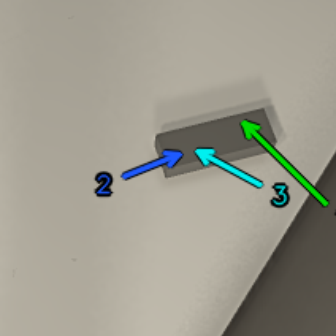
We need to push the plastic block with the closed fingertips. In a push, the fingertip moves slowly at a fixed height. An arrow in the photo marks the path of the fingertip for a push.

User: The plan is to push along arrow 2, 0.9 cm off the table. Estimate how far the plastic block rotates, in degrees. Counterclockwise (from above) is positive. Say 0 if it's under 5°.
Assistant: 0
